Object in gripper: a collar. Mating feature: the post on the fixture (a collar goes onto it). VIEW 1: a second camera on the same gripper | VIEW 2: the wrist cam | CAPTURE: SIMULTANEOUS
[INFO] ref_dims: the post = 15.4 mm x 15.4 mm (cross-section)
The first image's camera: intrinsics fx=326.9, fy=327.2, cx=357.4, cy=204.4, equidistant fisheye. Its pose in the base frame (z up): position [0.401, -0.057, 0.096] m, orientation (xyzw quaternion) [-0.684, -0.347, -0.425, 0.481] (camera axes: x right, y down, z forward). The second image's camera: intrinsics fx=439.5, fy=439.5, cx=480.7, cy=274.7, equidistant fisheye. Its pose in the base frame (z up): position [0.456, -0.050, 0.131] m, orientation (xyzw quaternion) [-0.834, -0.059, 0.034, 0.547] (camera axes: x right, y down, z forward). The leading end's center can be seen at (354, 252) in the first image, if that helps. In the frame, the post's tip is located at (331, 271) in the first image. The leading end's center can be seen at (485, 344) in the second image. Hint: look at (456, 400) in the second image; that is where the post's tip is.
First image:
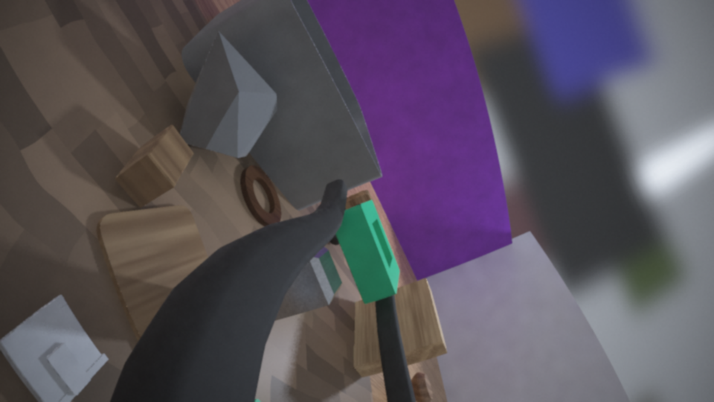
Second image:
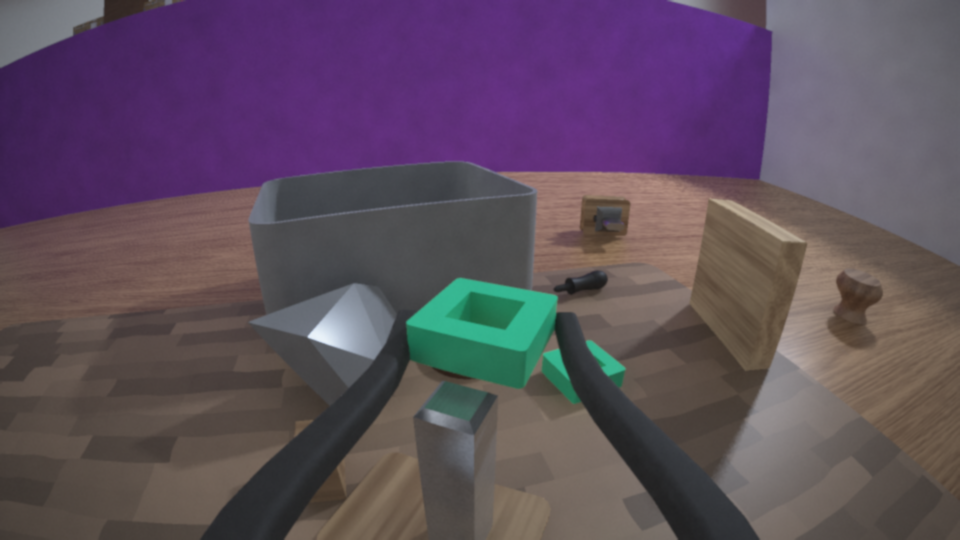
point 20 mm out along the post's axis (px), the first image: (393, 248)
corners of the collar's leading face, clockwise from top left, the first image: (328, 216), (347, 209), (375, 279), (364, 305)
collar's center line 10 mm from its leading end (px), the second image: (486, 311)
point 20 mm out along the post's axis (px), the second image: (454, 327)
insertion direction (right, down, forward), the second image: [-0.01, 0.92, 0.40]
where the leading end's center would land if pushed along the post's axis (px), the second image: (485, 358)
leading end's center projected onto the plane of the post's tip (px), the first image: (343, 256)

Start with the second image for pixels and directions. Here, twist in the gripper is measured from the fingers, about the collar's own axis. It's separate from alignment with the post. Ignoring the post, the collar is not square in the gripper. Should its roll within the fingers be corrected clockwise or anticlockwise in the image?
Anticlockwise

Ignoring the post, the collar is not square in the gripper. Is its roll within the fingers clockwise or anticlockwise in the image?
Clockwise

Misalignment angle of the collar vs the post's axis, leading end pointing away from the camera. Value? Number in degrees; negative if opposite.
0

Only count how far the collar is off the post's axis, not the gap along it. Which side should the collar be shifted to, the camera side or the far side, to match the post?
The camera side, 18 mm.

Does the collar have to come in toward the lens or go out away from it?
in

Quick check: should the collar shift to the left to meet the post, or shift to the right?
It should shift to the left.

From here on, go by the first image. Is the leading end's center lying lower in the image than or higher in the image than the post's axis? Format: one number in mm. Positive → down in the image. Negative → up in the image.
-3

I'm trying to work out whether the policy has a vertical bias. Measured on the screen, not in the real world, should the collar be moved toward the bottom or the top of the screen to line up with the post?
Bottom
